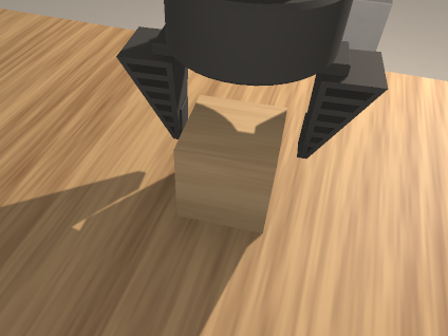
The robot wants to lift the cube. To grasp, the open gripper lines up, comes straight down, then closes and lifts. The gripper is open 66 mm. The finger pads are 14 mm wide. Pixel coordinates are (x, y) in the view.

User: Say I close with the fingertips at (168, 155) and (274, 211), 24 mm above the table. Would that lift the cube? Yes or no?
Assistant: Yes
